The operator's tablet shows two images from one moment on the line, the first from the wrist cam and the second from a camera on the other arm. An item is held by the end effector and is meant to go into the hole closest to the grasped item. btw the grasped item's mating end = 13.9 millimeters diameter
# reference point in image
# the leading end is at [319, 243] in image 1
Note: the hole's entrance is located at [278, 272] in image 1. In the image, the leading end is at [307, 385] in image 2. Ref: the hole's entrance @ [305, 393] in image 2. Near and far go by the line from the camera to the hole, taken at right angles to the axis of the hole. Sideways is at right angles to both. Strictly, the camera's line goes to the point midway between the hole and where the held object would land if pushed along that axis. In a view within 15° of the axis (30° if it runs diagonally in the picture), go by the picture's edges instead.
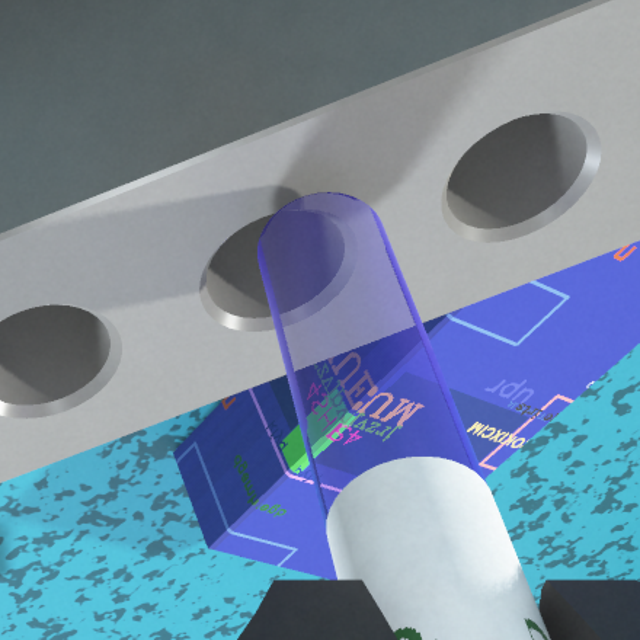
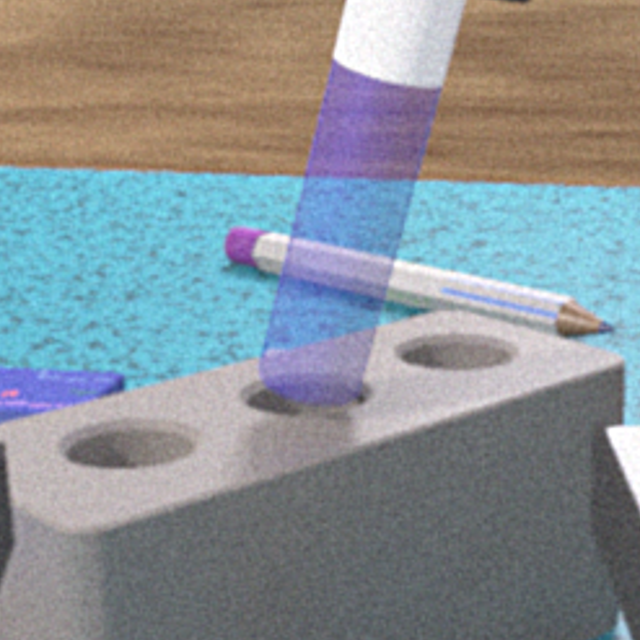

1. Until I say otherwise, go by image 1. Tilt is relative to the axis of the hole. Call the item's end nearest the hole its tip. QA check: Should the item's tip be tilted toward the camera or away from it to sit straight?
The tip should be tilted 15° toward the camera.
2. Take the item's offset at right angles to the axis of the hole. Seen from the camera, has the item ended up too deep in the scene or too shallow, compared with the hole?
Too shallow
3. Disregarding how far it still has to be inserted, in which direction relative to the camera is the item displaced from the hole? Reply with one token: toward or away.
toward
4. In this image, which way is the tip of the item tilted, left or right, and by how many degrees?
Right, 6 degrees
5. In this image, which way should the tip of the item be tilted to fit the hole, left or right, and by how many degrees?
Left, 6 degrees
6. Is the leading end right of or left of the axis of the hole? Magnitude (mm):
5 mm right
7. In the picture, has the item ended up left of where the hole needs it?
No
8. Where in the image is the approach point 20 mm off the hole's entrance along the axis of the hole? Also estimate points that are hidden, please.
[341, 400]
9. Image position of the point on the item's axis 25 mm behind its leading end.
[364, 380]
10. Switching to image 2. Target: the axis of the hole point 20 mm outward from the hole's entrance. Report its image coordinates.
[302, 253]
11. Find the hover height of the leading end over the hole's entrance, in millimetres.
4
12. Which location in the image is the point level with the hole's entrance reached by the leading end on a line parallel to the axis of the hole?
[308, 411]
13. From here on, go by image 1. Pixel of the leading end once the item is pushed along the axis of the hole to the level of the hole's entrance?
[308, 221]
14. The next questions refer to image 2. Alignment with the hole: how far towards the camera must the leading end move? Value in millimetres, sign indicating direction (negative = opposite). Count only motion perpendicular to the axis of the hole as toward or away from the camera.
-8
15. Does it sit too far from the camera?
No.
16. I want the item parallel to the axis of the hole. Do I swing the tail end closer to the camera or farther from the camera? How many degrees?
6° farther
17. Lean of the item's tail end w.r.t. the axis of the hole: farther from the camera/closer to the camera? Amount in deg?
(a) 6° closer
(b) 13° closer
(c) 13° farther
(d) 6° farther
a
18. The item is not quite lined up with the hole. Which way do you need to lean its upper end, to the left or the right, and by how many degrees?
To the left, 15°
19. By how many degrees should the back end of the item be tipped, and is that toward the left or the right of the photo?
15°, toward the left.
